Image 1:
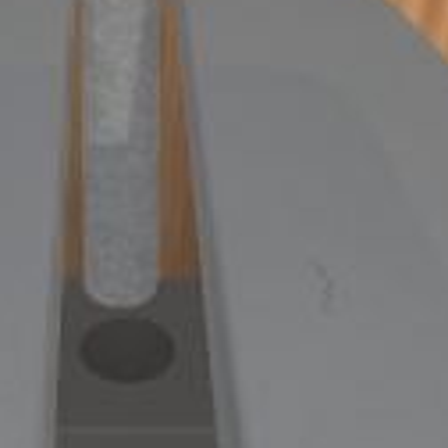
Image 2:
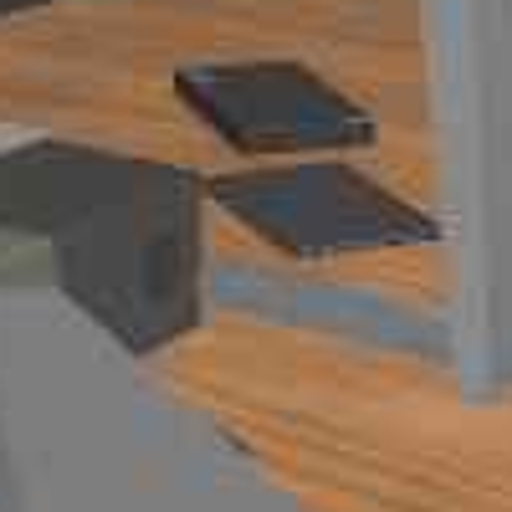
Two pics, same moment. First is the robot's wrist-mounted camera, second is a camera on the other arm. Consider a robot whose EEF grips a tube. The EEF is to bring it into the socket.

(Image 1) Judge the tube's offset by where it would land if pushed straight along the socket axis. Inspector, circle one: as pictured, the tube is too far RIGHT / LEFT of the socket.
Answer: Left
